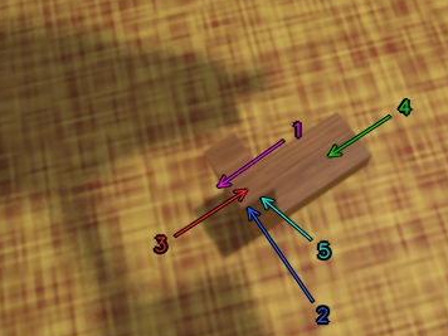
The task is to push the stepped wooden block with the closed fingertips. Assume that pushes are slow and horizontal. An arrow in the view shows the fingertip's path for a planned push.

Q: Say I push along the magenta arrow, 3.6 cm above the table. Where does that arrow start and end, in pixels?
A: From (283, 140) to (218, 186)

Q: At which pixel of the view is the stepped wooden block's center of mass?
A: (278, 178)

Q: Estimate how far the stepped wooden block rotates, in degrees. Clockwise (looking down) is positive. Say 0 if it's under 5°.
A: -14
